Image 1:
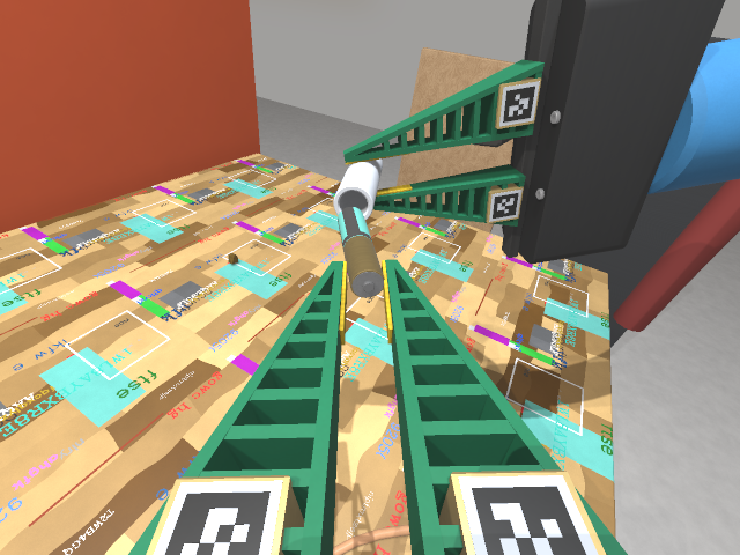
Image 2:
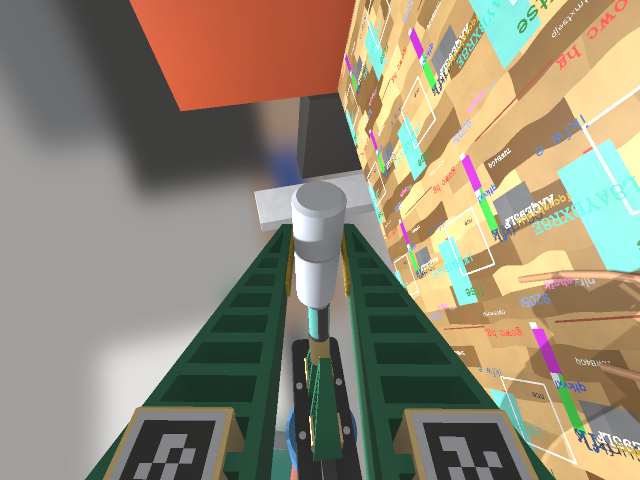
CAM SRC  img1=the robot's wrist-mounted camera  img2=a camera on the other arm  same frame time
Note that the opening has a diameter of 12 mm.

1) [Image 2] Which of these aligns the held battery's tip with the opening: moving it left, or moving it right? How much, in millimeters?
left, 2 mm
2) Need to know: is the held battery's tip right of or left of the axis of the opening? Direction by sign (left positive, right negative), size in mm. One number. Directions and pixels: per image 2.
-2
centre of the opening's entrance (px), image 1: [353, 205]
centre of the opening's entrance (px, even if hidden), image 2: [315, 291]
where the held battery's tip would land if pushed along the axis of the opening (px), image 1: [353, 208]
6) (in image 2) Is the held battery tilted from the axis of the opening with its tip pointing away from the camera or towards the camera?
away
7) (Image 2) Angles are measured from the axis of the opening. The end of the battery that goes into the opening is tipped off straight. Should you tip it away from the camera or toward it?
toward
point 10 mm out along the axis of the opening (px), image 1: [349, 215]
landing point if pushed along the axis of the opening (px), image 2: [319, 291]
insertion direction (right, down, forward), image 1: [0.12, -0.61, 0.78]
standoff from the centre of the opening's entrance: 9 mm
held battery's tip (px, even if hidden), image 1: [350, 218]
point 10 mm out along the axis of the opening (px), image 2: [315, 302]
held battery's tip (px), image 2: [318, 302]
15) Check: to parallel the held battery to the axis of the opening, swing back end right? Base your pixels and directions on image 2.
no
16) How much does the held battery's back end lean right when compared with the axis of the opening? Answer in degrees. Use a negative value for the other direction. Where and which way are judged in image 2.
3.0
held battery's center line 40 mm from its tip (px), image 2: [319, 353]
